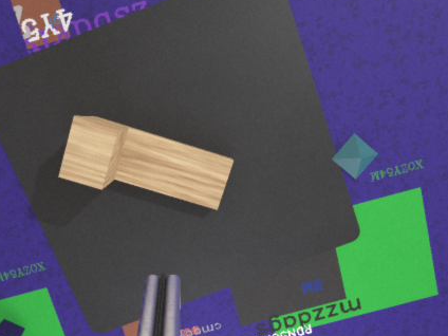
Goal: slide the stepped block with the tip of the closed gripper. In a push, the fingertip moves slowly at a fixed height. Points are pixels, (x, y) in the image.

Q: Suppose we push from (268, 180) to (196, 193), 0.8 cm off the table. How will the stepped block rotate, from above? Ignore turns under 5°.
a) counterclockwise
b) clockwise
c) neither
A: b
